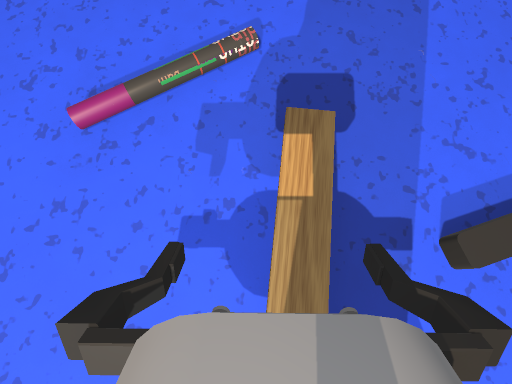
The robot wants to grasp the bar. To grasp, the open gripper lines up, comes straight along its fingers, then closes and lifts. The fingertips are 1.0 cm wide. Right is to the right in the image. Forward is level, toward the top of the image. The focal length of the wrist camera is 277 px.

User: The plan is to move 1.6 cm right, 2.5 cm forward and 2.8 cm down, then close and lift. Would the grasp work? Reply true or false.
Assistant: true
